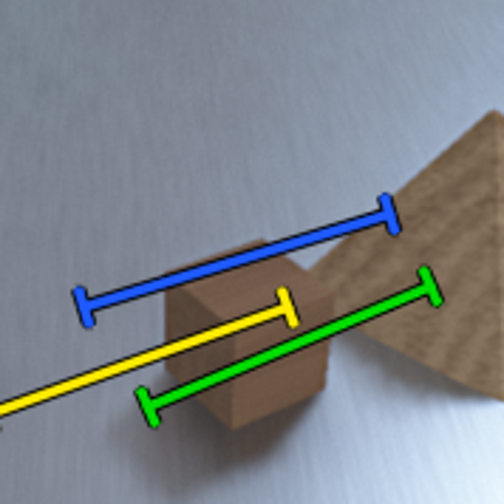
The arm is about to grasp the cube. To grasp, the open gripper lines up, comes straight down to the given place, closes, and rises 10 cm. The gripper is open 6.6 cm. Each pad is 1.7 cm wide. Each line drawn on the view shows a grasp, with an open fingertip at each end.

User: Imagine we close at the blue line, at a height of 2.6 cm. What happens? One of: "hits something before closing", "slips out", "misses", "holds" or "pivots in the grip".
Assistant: misses
